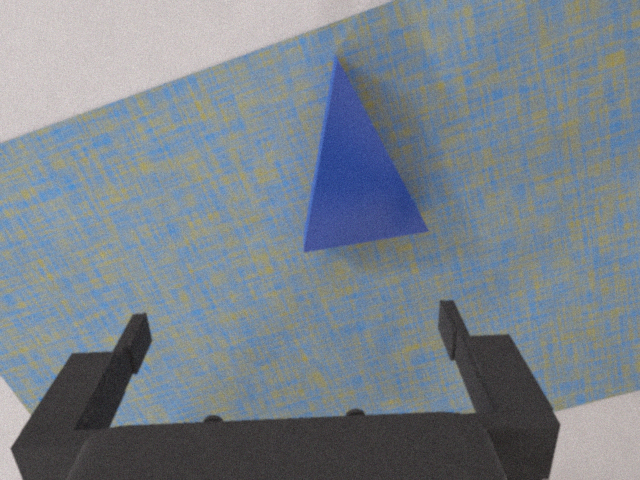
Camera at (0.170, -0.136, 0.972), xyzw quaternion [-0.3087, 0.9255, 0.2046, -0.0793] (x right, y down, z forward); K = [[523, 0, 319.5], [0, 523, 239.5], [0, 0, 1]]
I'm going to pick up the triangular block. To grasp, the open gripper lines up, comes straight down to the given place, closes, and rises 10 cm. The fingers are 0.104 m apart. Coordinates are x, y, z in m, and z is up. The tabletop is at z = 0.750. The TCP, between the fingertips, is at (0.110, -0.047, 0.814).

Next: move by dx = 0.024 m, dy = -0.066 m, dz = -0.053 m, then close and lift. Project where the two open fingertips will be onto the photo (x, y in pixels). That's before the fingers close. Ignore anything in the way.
(215, 106) and (477, 95)

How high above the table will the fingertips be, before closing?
0.011 m

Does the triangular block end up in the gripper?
Yes

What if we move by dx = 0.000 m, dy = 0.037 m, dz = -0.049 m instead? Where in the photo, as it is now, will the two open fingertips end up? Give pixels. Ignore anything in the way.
(139, 318) and (361, 308)

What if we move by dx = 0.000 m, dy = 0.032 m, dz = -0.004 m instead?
(112, 375) and (380, 363)

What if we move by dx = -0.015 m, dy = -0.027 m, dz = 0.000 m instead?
(226, 294) and (523, 282)

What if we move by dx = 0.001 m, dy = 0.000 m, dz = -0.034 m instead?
(169, 278) and (418, 267)
